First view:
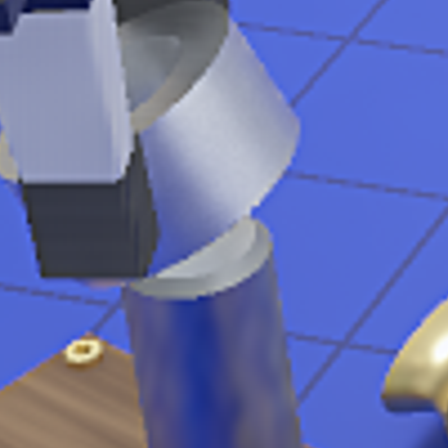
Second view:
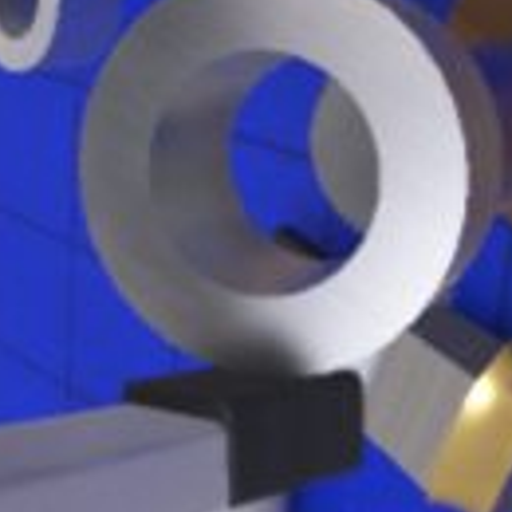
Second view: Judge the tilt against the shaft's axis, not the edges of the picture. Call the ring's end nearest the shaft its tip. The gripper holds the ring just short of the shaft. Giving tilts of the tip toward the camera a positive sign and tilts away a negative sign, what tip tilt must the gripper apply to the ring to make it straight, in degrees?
+23°
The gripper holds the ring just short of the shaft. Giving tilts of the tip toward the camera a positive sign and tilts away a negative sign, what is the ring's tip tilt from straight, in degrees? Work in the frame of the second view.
-23°
